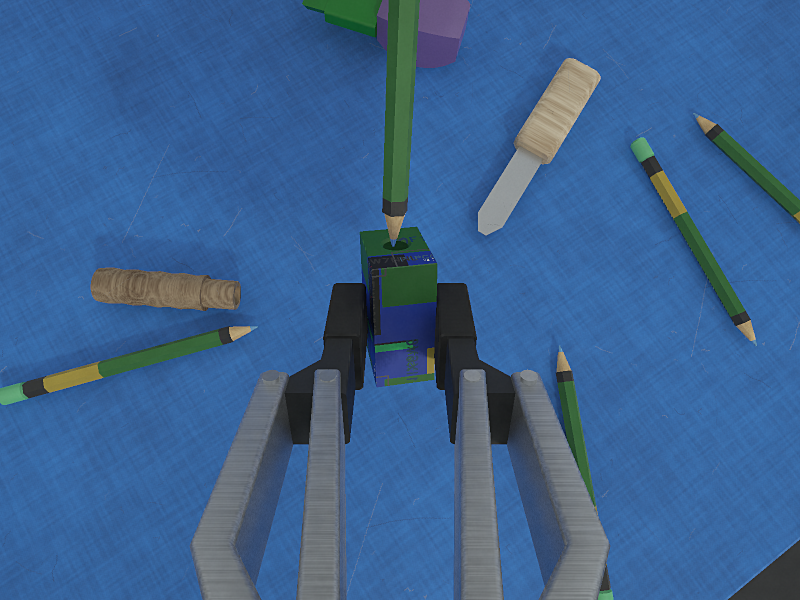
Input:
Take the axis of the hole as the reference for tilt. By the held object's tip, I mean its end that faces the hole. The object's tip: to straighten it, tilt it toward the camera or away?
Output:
Toward, by 4°.
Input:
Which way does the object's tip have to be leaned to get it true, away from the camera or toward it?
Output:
Toward
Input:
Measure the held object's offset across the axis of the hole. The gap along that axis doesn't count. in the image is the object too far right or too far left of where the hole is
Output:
too far left
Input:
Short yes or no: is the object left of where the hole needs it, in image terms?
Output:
Yes
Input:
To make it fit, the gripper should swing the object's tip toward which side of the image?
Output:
Right
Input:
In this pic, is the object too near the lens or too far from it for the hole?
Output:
Too near
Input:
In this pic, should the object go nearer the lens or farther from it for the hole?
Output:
Farther
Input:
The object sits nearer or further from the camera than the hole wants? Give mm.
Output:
Nearer, 3.9 mm.
